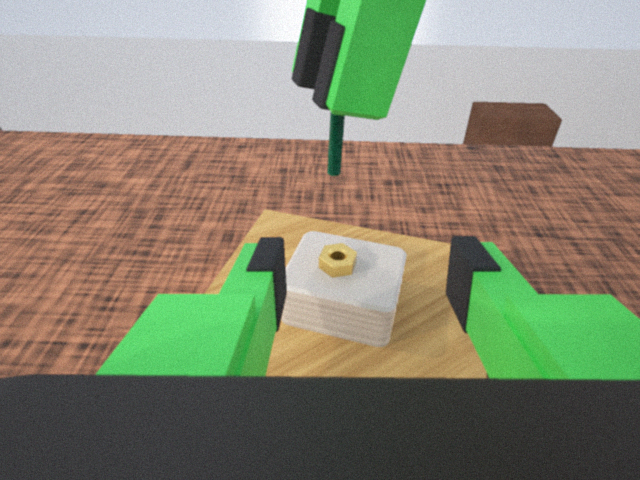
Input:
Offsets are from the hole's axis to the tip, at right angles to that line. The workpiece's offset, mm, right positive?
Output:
-3 mm
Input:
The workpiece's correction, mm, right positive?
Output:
3 mm
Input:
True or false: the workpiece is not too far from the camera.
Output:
True
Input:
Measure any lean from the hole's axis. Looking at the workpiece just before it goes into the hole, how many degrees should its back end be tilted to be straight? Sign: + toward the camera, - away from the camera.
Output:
-3°
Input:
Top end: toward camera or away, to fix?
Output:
away
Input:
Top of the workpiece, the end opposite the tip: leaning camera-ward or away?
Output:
Camera-ward
